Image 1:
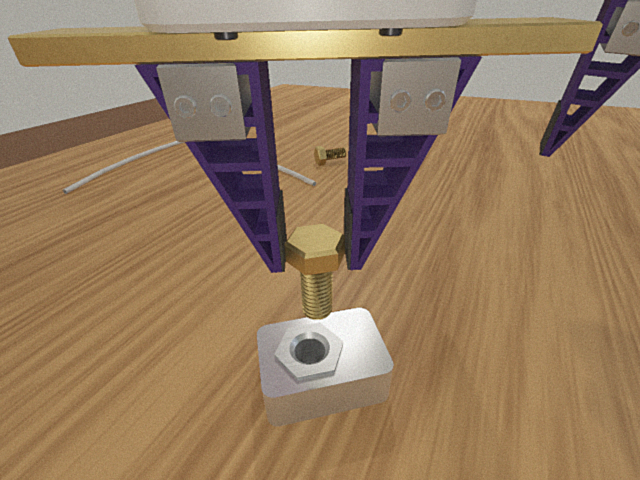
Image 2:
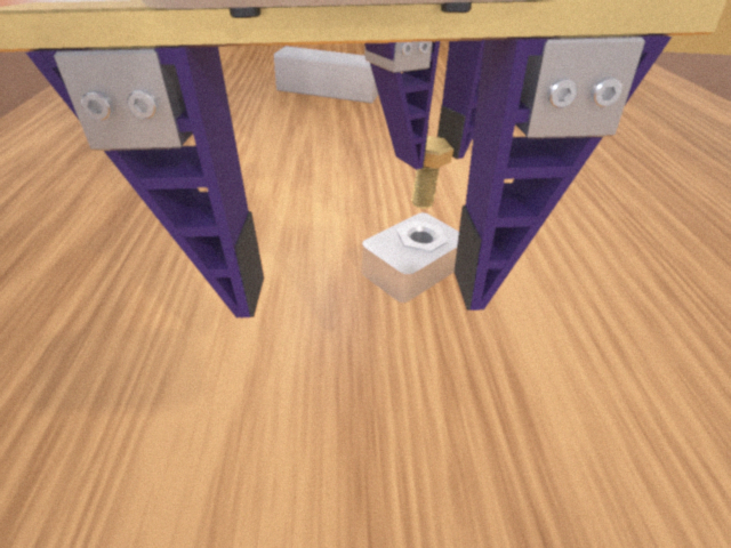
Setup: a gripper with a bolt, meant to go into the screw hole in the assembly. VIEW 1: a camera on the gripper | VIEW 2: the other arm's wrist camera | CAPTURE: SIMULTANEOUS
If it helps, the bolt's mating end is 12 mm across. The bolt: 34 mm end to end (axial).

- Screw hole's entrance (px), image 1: (309, 347)
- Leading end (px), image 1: (317, 310)
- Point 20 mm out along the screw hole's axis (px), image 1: (307, 313)
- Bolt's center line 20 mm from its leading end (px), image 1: (316, 270)
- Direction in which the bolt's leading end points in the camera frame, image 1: [0.02, 0.83, 0.55]
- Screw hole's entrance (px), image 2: (422, 234)
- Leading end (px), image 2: (422, 203)
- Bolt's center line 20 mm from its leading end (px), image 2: (427, 169)
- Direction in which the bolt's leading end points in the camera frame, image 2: [-0.05, 0.76, 0.65]
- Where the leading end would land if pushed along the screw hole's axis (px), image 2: (417, 236)
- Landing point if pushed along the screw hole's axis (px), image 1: (318, 346)
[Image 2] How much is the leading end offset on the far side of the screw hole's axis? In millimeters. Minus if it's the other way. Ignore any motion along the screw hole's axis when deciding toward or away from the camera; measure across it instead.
-2.7
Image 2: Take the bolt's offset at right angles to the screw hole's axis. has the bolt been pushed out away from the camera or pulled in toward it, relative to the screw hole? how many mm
pulled in toward the camera, 2.7 mm
